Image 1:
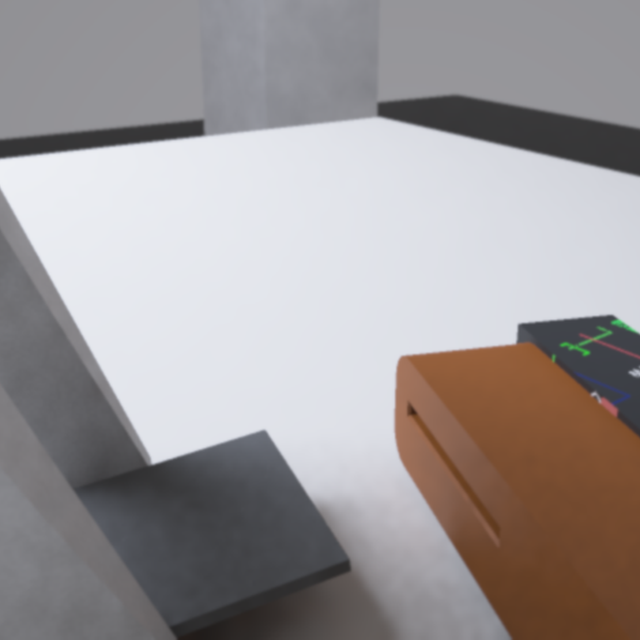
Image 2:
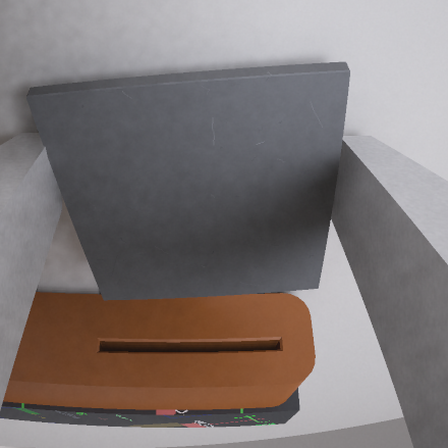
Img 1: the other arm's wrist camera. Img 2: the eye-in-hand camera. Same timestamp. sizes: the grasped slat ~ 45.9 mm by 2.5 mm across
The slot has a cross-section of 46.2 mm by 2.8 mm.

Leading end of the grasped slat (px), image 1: (304, 491)
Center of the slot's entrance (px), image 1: (447, 465)
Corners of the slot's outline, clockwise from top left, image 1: (408, 403), (498, 528), (497, 543), (408, 415)
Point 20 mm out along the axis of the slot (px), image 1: (343, 480)
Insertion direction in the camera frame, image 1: [0.95, -0.08, 0.30]
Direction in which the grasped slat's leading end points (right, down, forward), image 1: [0.90, -0.25, 0.34]
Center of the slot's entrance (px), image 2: (190, 346)
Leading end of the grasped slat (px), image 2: (210, 292)
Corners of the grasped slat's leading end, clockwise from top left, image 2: (104, 291), (316, 279), (318, 289), (103, 300)
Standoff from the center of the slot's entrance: 26 mm
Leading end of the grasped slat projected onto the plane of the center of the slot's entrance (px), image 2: (203, 333)
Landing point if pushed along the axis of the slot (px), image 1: (440, 472)
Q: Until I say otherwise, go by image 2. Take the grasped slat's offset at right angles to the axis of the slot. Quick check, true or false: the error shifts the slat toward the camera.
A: False
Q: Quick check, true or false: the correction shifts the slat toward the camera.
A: True
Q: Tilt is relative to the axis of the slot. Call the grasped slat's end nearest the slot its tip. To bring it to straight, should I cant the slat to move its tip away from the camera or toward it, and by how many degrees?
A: Tip away from the camera, 7°
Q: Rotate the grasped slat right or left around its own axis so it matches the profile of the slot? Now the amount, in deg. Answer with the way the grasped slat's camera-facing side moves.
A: Right, 1°
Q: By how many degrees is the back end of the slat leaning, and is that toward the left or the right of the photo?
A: 8°, toward the left.
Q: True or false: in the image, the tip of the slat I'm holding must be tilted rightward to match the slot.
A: False
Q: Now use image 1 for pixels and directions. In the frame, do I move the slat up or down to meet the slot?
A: up
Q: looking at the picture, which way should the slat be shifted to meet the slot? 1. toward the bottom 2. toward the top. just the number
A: 2
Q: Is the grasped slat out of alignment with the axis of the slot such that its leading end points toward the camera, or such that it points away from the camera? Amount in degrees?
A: Away, 1°
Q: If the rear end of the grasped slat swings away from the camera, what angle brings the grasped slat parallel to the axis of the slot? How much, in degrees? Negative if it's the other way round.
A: 1
